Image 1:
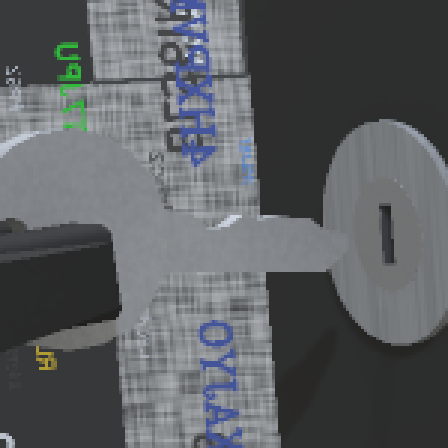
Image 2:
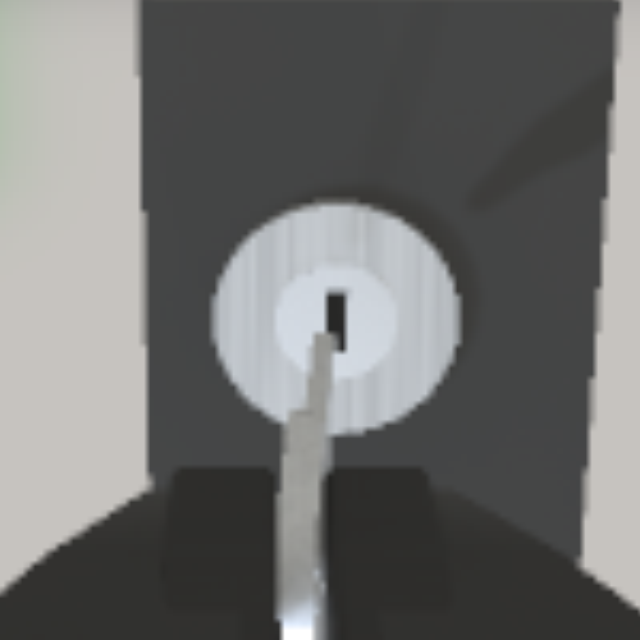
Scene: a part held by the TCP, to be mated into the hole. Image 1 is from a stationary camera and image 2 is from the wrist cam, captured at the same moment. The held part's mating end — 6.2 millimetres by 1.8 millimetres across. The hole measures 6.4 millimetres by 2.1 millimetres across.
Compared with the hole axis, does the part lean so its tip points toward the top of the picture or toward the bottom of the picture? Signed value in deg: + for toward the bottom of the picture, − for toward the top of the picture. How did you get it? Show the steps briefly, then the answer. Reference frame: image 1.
Tip at (342, 241)
20 mm back along its center line: (177, 240)
If it were straight, that would be at (171, 263)
The difference has a component of 21.9 px toward the top of the picture
At about 10.22 px/mm, that's 21.9 / 10.22 = 2.1 mm
Its tail end leans asin(2.1 / 20) = 6° that way, so its tip points toward the bottom of the picture
=> 6
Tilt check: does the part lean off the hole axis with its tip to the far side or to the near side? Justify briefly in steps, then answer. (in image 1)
Tip at (342, 241)
20 mm back along its center line: (177, 240)
If it were straight, that would be at (171, 263)
The difference has a component of 7.7 px to the near side
At about 5.38 px/mm, that's 7.7 / 5.38 = 1.4 mm
Its tail end leans asin(1.4 / 20) = 4° that way, so its tip points to the far side
=> Far side
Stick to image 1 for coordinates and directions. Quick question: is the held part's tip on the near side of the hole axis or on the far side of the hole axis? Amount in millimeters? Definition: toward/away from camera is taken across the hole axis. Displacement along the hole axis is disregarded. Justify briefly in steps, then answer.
Image 1: tip at (342, 241), hole at (387, 234)
Image 2: tip at (324, 346), hole at (335, 322)
Let g be the gap along the axis, d the offset away from image 1's camera, and s the offset downward in image 1
s ≈ 0.2 mm
In image 1 it looks 4.7 mm out along the axis: 0.81 g + 0.58 d = 4.7
In image 2 it looks -1.2 mm across the axis (right is positive): 1.0 d - 0.05 s = -1.2
Solving: g = 6.7 mm, d = -1.2 mm
=> 1.2 mm to the near side
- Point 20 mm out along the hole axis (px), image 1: (223, 255)
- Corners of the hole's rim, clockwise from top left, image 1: (379, 204), (391, 204), (395, 264), (384, 263)
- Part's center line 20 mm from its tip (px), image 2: (312, 460)
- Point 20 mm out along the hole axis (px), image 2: (340, 405)
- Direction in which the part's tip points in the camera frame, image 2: [0.09, -0.43, 0.90]
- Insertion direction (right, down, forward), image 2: [0.03, -0.32, 0.95]
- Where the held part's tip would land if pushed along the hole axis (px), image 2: (324, 321)
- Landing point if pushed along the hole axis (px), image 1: (394, 235)
